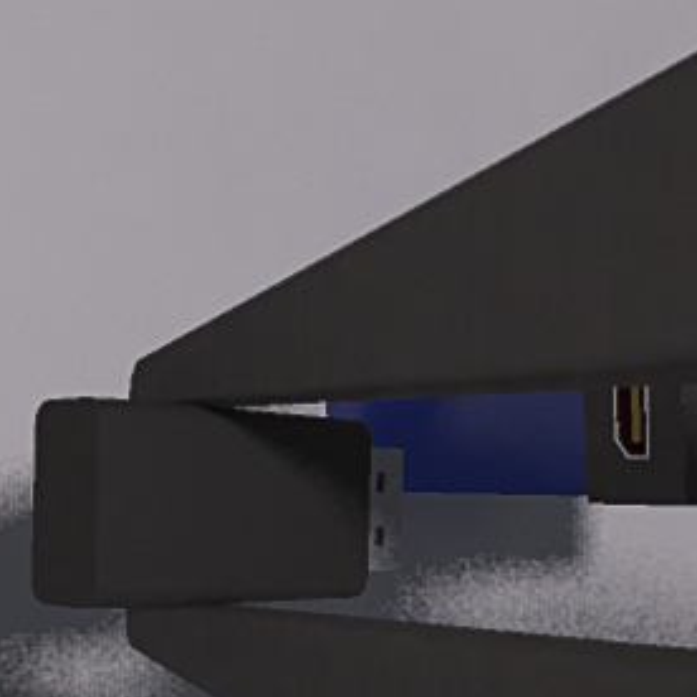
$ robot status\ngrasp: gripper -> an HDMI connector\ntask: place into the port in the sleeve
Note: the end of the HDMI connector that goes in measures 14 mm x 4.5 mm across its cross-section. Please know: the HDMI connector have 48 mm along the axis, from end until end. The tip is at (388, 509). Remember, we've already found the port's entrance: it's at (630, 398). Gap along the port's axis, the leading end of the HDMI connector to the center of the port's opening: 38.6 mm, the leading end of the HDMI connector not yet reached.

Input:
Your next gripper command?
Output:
Swing the HDMI connector's rear end 4° down in the image and 18° away from the camera, pivoting on its tip. Move the HDMI connector 12.0 mm up in the image and 0.8 mm away from the camera. Then slide it straight in.
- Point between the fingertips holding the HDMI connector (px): (146, 504)
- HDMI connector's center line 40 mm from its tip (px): (127, 503)
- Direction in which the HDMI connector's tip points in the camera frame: [0.74, 0.02, 0.67]
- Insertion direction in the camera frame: [0.91, -0.06, 0.41]
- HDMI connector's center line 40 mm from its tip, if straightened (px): (67, 532)
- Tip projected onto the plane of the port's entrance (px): (639, 491)
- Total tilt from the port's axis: 18°
